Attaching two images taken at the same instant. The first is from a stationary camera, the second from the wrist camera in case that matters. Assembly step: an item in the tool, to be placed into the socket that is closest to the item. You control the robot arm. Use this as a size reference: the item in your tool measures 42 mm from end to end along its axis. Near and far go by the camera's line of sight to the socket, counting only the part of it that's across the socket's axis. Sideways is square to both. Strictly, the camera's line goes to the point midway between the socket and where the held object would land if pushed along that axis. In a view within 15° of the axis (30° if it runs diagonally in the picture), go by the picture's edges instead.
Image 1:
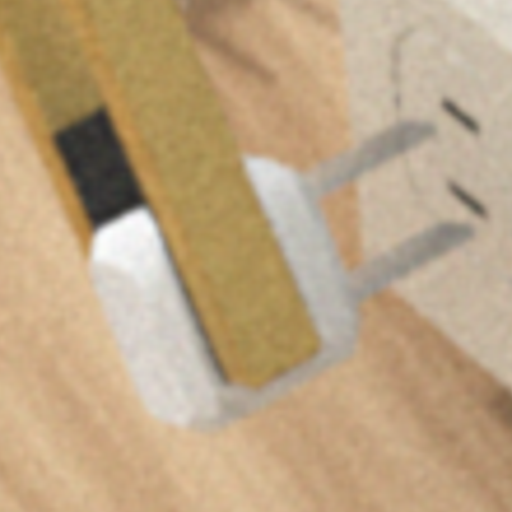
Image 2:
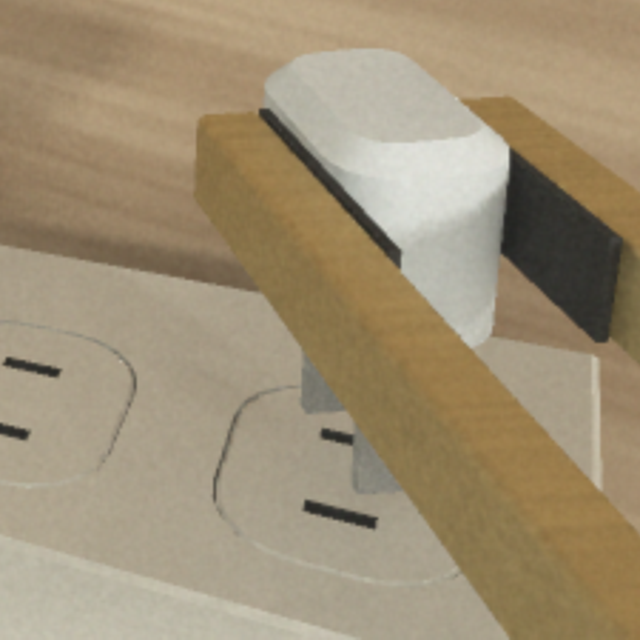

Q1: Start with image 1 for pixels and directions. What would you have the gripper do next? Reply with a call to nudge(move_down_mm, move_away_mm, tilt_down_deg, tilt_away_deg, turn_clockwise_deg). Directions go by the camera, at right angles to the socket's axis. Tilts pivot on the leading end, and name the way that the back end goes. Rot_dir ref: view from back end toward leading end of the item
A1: nudge(-0.5, -1.6, 1, 1, 30)
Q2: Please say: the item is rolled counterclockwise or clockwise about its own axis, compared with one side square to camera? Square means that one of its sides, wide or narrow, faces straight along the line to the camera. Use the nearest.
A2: clockwise
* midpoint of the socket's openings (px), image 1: (463, 158)
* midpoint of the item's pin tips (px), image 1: (442, 176)
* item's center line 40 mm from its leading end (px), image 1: (152, 335)
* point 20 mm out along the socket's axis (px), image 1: (321, 240)
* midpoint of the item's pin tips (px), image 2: (357, 448)
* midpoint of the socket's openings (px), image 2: (347, 476)
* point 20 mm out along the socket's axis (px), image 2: (357, 312)
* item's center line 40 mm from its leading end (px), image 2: (380, 108)
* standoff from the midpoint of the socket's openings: 2.6 mm
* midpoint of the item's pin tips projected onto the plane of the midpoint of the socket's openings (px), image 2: (356, 469)
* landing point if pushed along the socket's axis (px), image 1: (460, 165)
